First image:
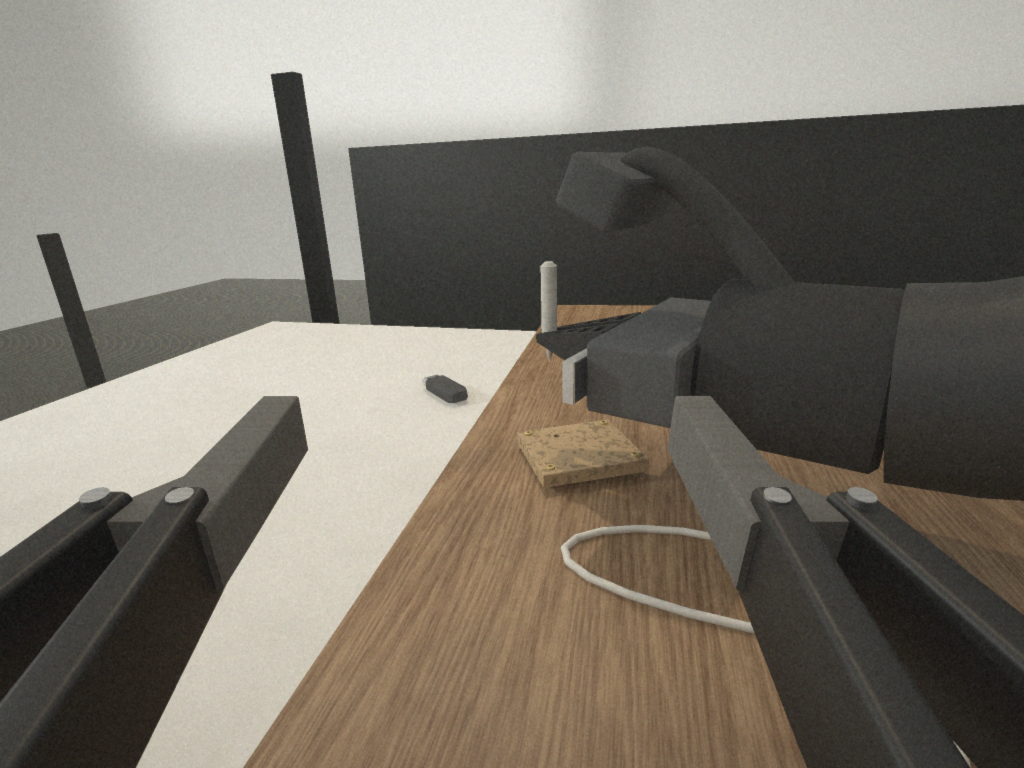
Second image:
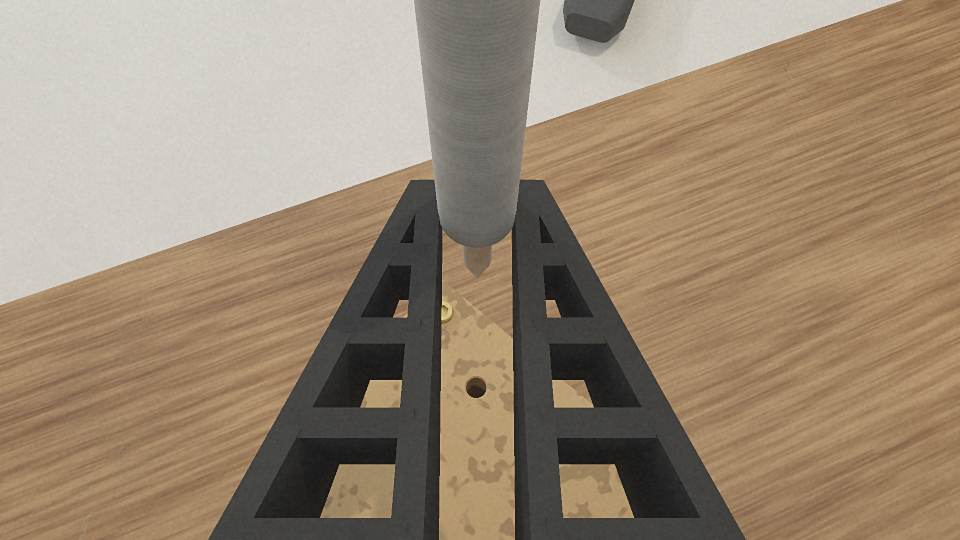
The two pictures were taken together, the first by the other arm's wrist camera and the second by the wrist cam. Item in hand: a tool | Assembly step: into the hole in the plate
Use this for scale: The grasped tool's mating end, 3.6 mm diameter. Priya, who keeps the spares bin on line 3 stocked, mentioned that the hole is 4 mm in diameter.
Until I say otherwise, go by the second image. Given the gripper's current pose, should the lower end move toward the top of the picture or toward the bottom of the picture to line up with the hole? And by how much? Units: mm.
Down, 4.4 mm
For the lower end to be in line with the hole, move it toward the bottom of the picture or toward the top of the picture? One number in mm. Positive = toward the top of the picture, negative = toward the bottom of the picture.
-4.4
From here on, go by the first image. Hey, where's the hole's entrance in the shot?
(557, 435)
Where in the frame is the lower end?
(549, 362)
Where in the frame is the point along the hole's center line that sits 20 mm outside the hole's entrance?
(556, 403)
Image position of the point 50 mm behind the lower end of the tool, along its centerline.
(548, 271)
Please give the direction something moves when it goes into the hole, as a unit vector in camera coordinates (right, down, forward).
[0.04, 0.93, 0.36]
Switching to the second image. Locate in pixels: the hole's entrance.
(476, 387)
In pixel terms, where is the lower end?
(477, 275)
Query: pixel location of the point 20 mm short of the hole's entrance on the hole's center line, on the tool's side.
(476, 358)
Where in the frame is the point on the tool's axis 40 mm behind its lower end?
(477, 62)
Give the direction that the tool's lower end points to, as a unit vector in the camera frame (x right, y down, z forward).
[0.00, 0.42, 0.91]
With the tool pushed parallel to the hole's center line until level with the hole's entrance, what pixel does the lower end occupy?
(477, 365)
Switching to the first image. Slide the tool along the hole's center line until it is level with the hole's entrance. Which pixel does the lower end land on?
(550, 433)
